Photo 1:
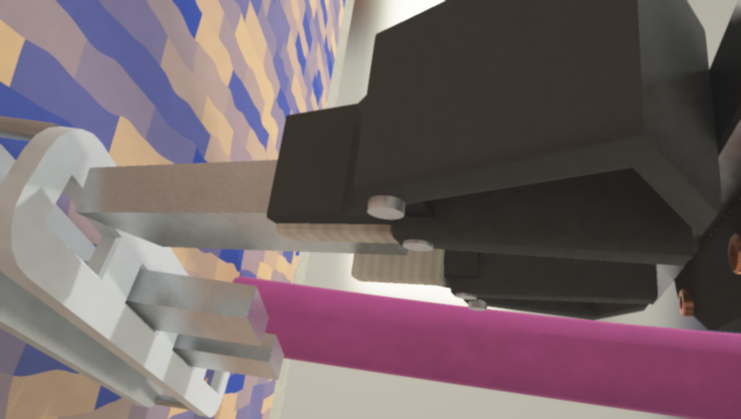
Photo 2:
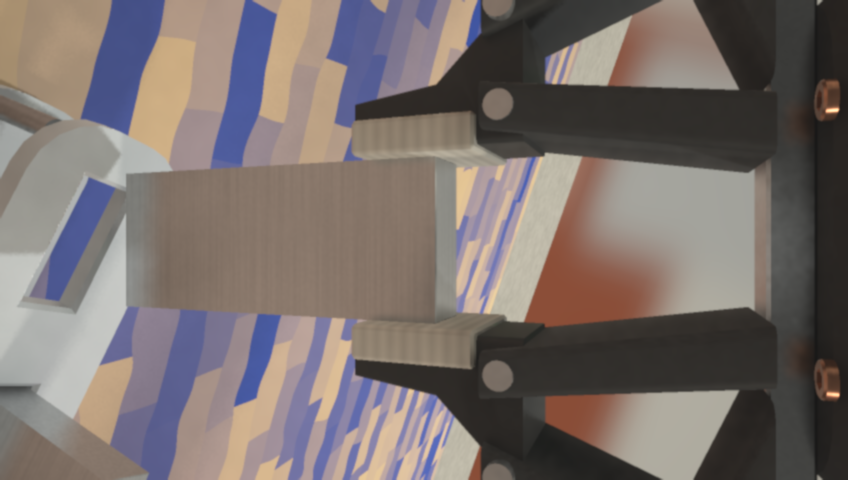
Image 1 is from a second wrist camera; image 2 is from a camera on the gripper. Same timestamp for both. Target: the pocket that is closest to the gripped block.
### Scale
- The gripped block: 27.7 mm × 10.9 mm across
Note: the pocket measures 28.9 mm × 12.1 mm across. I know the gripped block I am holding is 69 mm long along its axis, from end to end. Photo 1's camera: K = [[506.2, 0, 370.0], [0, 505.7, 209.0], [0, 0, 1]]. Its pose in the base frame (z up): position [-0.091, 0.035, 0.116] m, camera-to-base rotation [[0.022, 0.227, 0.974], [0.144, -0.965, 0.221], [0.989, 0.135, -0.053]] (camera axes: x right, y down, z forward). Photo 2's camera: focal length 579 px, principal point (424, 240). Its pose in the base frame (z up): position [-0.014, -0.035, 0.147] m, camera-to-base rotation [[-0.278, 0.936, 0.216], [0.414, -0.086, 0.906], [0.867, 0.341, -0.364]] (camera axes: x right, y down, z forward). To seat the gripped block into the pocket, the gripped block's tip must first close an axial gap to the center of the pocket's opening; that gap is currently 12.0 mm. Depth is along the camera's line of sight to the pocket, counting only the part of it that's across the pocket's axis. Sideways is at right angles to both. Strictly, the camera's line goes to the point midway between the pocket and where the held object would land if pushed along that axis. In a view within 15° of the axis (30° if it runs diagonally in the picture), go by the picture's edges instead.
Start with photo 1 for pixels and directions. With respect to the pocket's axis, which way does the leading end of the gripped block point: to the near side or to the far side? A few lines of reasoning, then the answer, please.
If it were straight, the gripped block would be seen about 62° from end-on
It's seen about 43° from end-on
Its tail end leans 62 - 43 = 19° to the near side, so its leading end points to the far side
So: Far side
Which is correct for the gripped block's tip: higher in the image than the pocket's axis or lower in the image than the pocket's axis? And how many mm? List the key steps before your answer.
Leading end at (128, 210), pocket at (87, 231)
Gap along the axis ≈ 12.0 mm
Pushed straight in, it lands at (82, 204)
Its miss has a component of 26.6 px toward the top of the picture
Scale that way ≈ 3.95 px/mm
Offset = 26.6 / 3.95 = 6.7 mm
So: 6.7 mm higher
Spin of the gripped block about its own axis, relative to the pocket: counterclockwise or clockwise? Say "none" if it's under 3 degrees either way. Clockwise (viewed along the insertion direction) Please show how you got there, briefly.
Across its leading end, its midline runs from (122, 231) to (134, 190)
Matched to the pocket, that would run from (118, 229) to (138, 192)
So it's rolled about 14° counterclockwise
So: Counterclockwise
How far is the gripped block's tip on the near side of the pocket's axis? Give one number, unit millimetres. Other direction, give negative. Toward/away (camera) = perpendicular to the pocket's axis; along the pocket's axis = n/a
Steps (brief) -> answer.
Photo 1: leading end at (128, 210), pocket at (87, 231)
Photo 2: leading end at (146, 239), pocket at (80, 245)
Let g be the gap along the axis, d the offset away from photo 1's camera, and s the offset downward in photo 1
s ≈ -6.7 mm
In photo 1 it looks 7.9 mm out along the axis: 0.85 g + 0.52 d + 0.01 s = 7.9
In photo 2 it looks -7.5 mm across the axis (down is positive): 0.79 d + 0.61 s = -7.5
Solving: g = 12.0 mm, d = -4.3 mm
So: 4.3
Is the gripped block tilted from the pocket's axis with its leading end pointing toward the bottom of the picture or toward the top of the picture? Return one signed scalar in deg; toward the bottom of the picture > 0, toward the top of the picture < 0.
5
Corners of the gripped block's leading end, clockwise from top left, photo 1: (89, 167), (172, 208), (162, 246), (74, 212)
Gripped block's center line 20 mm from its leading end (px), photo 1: (192, 210)
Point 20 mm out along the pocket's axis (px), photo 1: (162, 242)
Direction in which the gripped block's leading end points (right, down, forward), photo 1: [-0.93, 0.00, 0.37]
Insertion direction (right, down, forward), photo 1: [-0.99, -0.14, 0.05]
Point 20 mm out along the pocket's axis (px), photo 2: (143, 279)
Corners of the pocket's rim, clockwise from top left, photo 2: (87, 176), (131, 194), (73, 310), (23, 303)
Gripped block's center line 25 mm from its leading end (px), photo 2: (239, 239)
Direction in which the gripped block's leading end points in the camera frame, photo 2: [-0.93, 0.00, 0.37]
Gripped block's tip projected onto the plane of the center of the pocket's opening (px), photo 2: (109, 221)
